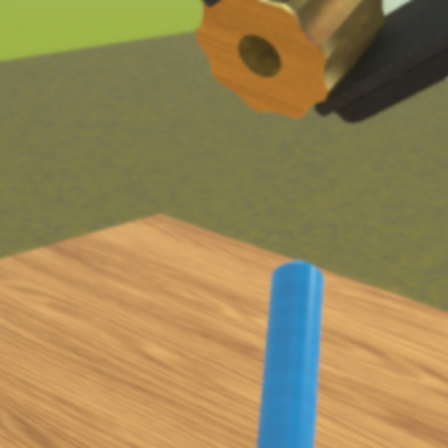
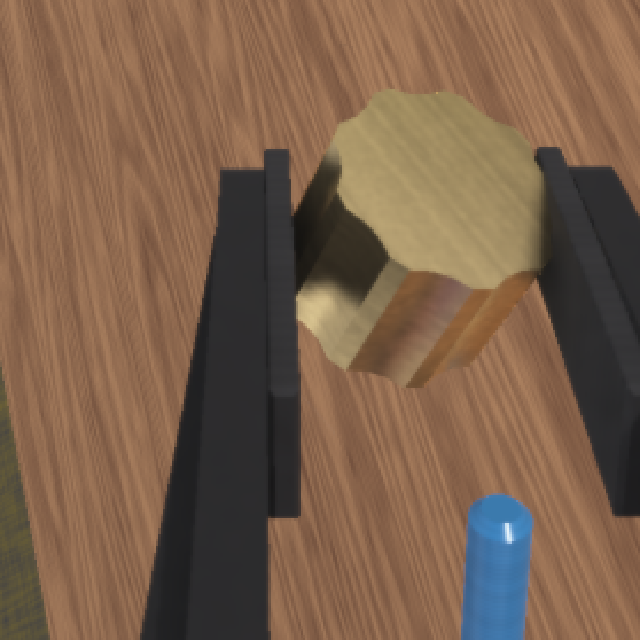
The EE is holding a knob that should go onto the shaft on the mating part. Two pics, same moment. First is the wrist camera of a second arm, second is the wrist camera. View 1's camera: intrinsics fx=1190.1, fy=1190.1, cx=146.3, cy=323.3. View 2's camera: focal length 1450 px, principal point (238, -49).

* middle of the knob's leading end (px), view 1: (259, 56)
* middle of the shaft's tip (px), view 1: (298, 271)
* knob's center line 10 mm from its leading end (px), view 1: (297, 13)
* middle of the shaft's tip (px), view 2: (501, 508)
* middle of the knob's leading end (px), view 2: (383, 286)
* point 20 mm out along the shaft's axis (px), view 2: (512, 344)
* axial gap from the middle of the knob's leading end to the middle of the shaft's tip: 27.6 mm
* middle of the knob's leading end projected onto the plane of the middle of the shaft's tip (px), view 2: (376, 519)
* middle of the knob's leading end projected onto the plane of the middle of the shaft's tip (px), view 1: (242, 212)
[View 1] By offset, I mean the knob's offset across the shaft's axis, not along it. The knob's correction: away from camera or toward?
Away from the camera.
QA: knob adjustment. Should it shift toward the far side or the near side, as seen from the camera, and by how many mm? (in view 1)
Far side, 10.2 mm
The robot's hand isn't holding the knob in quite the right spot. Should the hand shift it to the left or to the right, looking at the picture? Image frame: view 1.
It should shift it to the right.
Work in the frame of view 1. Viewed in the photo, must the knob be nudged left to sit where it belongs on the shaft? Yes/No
No
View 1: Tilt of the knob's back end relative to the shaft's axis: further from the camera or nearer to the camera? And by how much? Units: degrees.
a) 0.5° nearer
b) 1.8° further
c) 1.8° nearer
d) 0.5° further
c
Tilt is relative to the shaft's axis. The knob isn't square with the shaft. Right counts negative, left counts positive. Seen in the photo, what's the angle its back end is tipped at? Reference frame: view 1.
-27.1°
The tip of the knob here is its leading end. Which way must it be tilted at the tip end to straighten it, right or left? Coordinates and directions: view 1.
right
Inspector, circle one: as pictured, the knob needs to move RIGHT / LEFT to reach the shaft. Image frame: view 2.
Right
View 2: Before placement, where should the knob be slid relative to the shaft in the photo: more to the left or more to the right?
It should be slid more to the right.
